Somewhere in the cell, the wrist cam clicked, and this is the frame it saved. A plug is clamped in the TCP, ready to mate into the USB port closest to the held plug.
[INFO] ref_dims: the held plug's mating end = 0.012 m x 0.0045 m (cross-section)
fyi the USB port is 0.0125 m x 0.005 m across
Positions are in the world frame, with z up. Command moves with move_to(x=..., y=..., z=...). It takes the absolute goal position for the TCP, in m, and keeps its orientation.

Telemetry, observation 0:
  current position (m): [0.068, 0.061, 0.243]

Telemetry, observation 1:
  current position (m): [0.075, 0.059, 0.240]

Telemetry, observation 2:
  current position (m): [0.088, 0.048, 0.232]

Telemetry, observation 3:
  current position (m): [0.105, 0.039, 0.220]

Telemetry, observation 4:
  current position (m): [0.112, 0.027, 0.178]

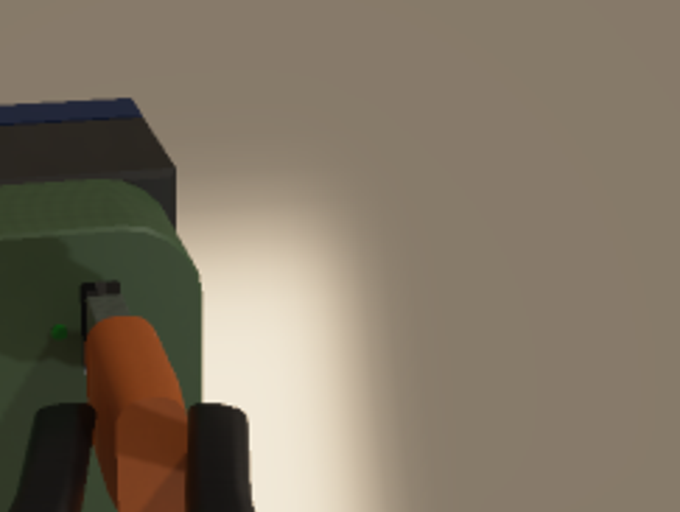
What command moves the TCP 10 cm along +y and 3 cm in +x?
move_to(x=0.142, y=0.127, z=0.178)

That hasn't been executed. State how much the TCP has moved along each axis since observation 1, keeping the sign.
[0.037, -0.032, -0.062]
